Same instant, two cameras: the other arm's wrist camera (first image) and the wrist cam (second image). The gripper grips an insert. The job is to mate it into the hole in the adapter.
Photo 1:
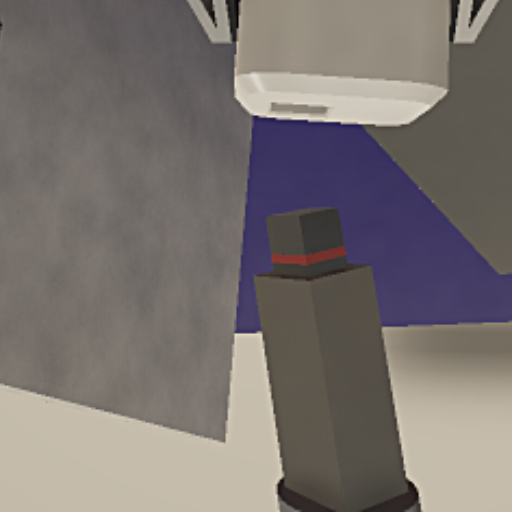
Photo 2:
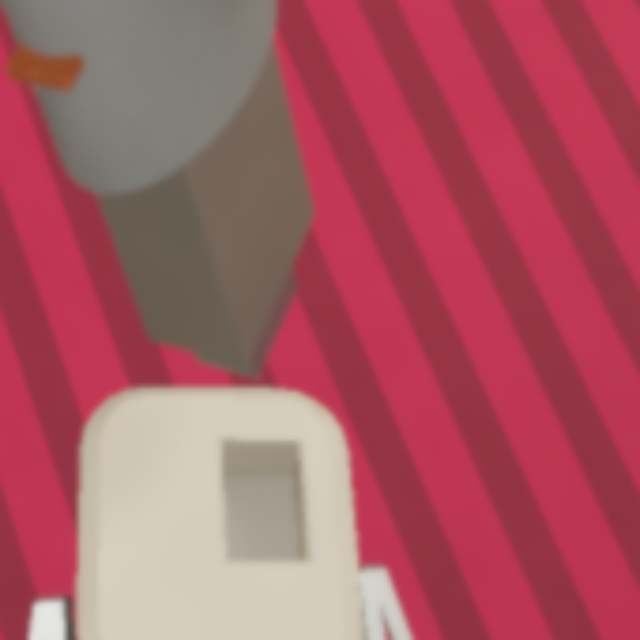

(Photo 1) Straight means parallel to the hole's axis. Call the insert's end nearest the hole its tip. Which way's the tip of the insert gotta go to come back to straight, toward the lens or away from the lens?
Away

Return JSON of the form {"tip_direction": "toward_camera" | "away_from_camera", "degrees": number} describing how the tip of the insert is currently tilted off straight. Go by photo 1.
{"tip_direction": "toward_camera", "degrees": 6}

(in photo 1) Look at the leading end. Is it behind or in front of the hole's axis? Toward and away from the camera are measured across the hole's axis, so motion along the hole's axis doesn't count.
Behind

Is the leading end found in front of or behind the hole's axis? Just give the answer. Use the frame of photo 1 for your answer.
Behind

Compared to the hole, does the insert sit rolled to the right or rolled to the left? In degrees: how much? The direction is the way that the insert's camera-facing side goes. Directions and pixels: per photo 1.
Right, 25°

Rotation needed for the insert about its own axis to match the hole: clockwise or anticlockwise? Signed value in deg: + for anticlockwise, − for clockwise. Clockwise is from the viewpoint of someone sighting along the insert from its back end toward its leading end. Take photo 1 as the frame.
25

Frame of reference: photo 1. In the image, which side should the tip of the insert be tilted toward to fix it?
Right

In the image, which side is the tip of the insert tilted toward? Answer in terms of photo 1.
Left

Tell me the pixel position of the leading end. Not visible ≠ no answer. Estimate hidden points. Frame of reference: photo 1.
(300, 211)

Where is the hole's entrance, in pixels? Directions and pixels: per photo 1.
(299, 110)

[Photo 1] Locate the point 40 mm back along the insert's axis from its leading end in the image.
(338, 452)

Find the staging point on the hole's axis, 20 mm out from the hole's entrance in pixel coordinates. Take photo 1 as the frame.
(291, 236)

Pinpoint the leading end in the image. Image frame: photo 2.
(249, 327)

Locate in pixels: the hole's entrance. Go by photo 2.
(263, 496)

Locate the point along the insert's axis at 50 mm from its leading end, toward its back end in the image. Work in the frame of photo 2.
(160, 32)

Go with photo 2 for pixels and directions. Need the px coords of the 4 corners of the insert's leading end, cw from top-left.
(241, 277), (296, 292), (258, 379), (200, 363)

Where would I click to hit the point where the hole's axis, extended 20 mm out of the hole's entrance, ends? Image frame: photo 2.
(275, 414)

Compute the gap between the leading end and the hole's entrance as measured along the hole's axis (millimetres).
16 mm

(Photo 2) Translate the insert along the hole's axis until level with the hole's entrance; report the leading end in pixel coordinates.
(242, 394)

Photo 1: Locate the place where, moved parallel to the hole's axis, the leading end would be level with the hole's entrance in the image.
(306, 120)

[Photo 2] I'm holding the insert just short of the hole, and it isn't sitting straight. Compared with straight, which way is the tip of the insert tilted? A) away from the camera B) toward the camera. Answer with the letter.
B
